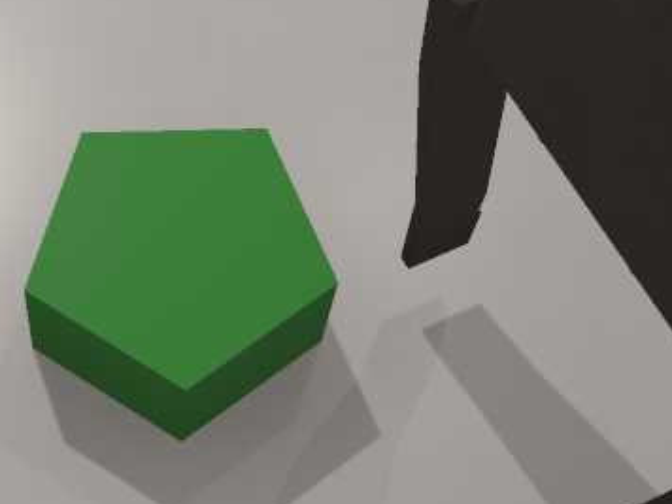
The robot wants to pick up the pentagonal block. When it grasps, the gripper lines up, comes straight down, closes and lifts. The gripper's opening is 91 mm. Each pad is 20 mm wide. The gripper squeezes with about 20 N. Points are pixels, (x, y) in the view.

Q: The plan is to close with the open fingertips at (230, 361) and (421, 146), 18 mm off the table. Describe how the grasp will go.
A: A finger hits the pentagonal block on the way in.
